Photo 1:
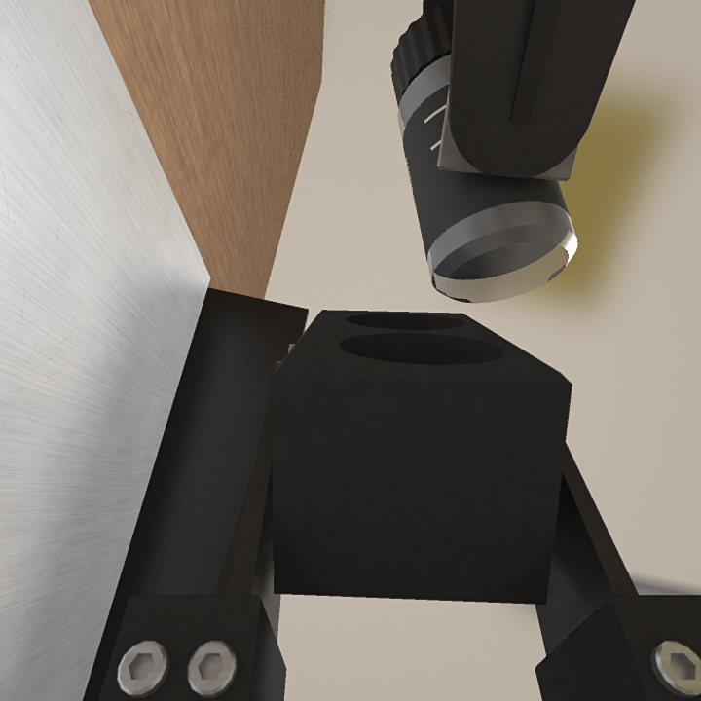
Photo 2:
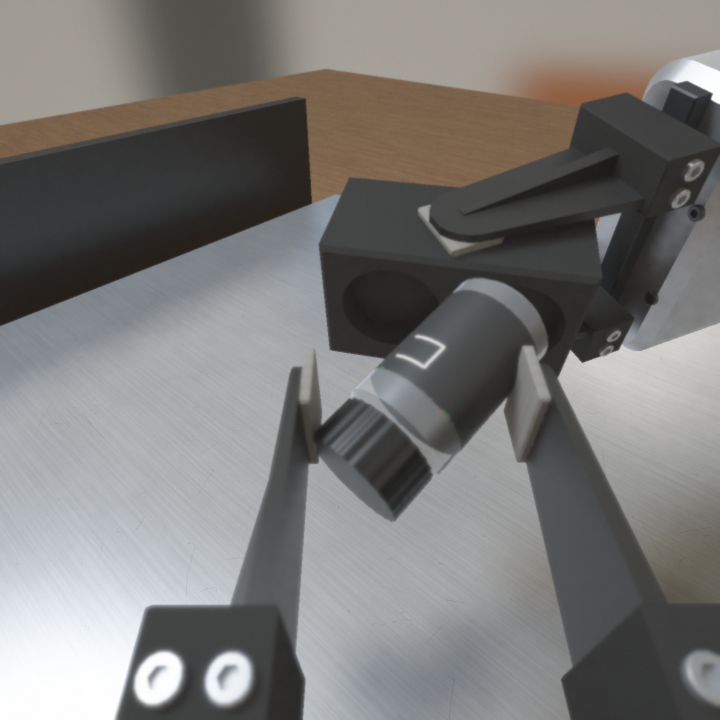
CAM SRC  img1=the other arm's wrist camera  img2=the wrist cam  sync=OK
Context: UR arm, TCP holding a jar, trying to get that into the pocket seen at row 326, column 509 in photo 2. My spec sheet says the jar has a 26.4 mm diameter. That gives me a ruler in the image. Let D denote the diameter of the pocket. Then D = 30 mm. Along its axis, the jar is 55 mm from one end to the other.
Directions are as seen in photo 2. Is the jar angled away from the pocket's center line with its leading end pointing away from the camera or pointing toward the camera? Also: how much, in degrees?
toward, 5 degrees
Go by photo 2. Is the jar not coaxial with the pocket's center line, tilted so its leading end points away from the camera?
no
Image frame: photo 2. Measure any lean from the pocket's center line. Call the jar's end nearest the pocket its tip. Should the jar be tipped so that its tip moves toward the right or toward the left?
Its tip should move toward the left.
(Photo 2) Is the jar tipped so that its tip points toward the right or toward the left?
Its tip points toward the right.
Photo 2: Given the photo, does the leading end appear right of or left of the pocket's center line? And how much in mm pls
left, 1 mm
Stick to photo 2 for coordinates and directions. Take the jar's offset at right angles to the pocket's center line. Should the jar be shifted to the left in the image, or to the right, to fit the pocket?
It should be shifted to the right.
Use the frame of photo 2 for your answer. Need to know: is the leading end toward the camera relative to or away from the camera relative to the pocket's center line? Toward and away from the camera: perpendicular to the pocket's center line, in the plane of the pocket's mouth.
toward
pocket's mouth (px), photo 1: (420, 346)
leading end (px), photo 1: (504, 275)
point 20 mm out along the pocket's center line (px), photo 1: (426, 234)
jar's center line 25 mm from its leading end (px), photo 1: (475, 167)
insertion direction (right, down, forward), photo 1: [-0.02, 0.98, 0.20]
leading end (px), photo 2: (504, 316)
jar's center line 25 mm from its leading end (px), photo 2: (440, 384)
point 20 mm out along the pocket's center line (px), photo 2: (506, 379)
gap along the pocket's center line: 13 mm
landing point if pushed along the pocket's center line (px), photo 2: (505, 283)
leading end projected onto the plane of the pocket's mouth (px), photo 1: (498, 344)
